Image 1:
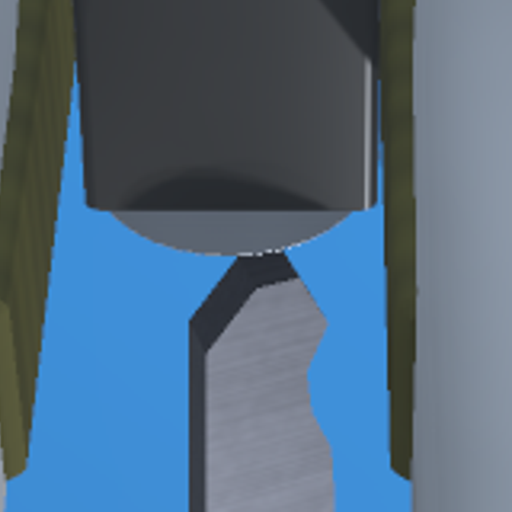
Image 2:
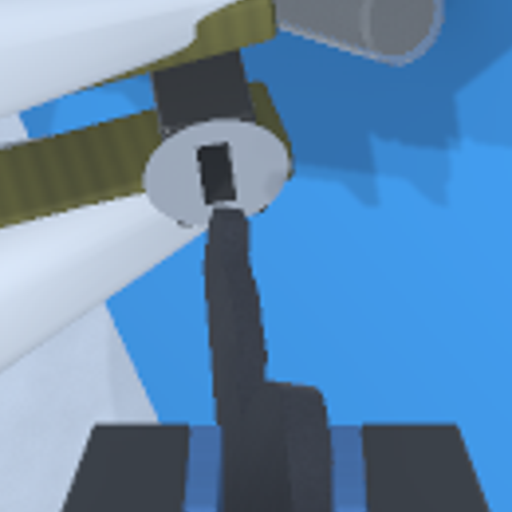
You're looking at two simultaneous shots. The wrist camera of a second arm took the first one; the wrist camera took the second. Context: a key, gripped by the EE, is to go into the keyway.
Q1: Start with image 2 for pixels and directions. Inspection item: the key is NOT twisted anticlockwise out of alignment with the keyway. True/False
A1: True

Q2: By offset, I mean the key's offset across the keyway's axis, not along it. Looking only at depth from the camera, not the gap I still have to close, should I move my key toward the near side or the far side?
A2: Toward the far side.

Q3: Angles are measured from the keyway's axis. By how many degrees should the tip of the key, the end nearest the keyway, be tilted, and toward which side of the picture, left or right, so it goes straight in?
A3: 5° to the left

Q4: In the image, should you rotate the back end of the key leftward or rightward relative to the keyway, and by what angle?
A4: Rightward, 5°

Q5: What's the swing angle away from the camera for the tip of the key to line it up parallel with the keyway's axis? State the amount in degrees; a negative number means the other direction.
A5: +1
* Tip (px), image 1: [268, 266]
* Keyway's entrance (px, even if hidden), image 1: [234, 153]
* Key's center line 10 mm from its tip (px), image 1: [266, 439]
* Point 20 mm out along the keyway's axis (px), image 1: [241, 476]
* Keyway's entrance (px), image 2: [216, 173]
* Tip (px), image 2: [225, 215]
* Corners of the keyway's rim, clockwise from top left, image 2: [195, 147], [228, 141], [237, 199], [204, 205]
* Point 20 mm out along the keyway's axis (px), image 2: [252, 343]
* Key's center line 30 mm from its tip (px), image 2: [251, 501]
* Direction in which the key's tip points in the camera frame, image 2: [-0.08, -0.72, 0.69]
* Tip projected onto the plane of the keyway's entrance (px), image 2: [214, 162]
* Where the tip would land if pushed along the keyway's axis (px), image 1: [267, 154]

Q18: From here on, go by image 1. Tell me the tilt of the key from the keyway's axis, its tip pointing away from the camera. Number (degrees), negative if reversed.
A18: +5

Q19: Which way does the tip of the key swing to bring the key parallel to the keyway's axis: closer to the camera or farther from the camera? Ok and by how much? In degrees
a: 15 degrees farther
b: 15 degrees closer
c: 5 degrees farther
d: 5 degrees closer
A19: d

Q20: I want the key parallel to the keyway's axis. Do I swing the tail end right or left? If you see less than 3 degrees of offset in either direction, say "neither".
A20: neither

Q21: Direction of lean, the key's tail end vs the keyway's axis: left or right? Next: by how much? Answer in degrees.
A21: Left, 1 degree
